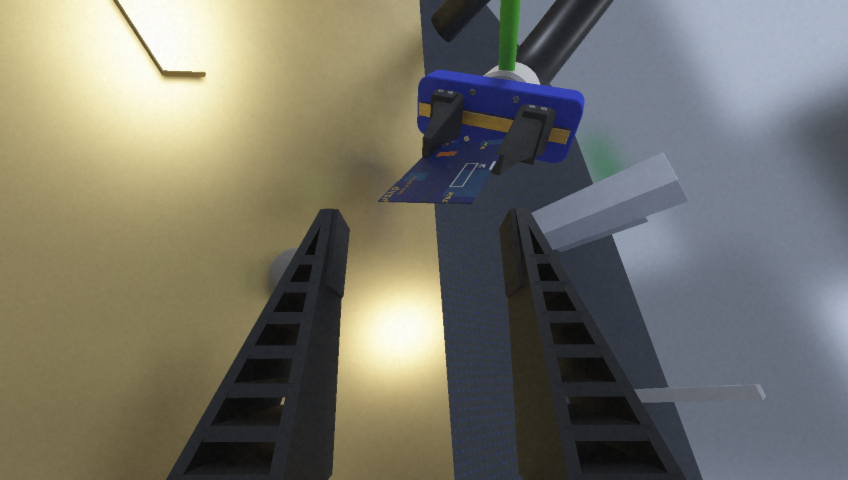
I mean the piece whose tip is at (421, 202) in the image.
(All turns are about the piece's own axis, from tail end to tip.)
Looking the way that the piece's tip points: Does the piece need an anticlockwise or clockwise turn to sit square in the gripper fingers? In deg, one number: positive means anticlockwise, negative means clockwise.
16
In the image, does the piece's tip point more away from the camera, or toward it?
Toward
